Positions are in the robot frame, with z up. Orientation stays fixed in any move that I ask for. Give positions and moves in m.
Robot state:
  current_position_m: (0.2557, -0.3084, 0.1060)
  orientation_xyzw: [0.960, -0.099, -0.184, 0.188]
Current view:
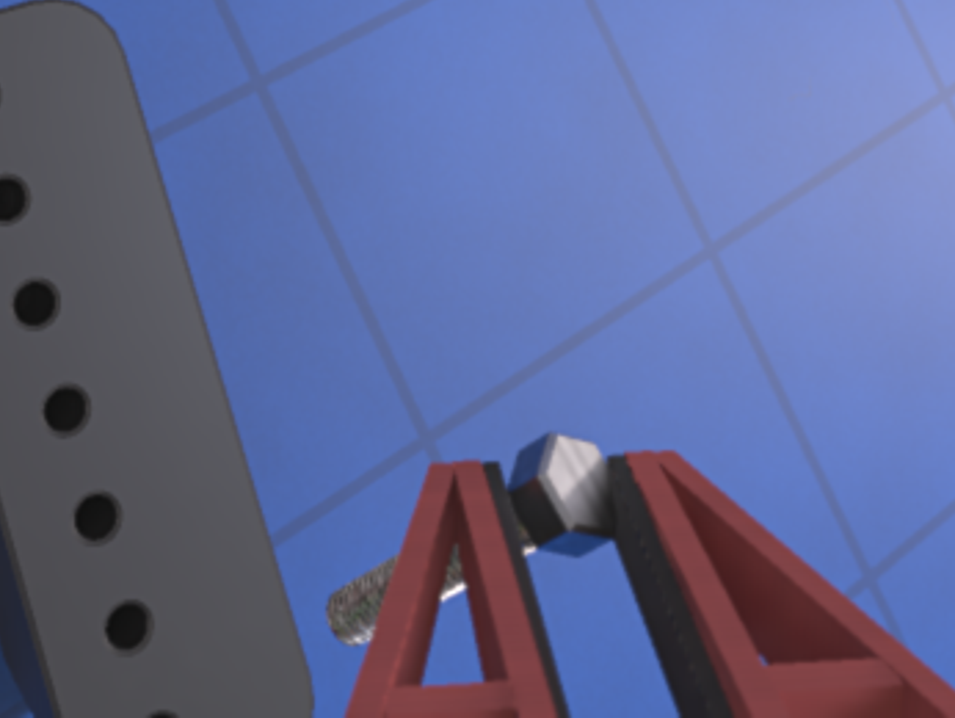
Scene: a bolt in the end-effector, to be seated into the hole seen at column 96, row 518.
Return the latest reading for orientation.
[0.960, -0.099, -0.184, 0.188]
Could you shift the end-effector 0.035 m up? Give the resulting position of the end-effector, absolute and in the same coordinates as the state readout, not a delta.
(0.2557, -0.3084, 0.1410)
